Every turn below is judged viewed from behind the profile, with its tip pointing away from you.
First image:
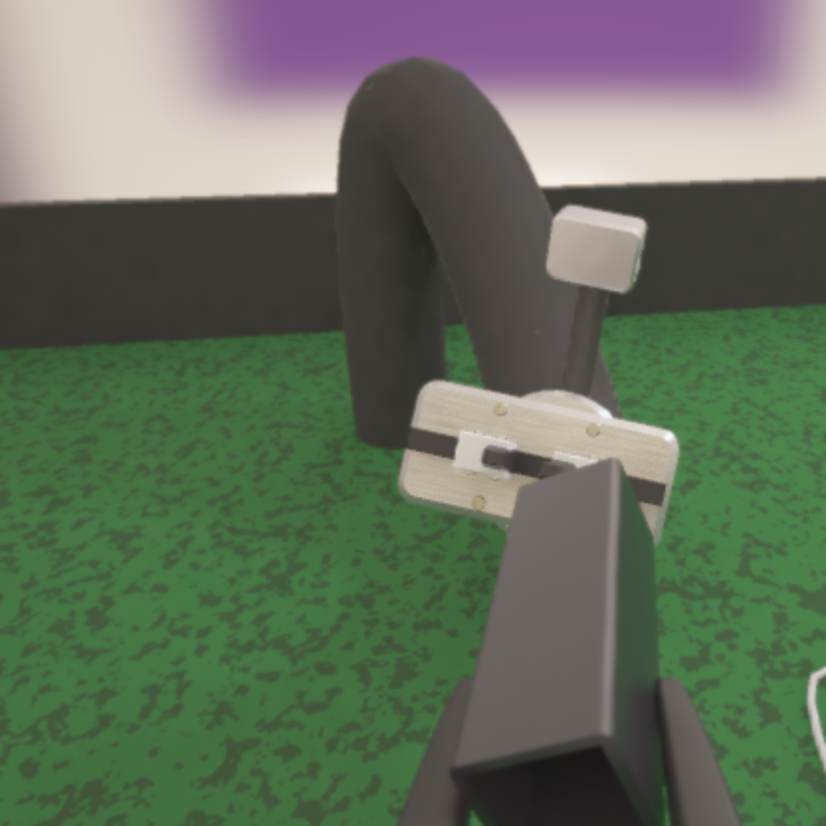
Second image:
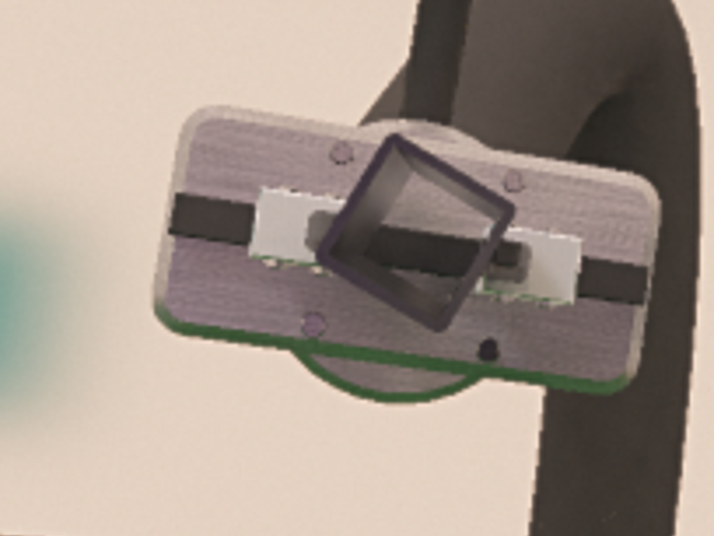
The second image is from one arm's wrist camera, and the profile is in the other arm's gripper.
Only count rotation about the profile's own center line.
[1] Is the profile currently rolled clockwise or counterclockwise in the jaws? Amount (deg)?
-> Counterclockwise, 22°
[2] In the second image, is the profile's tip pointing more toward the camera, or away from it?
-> Toward
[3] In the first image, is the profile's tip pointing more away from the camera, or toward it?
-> Away
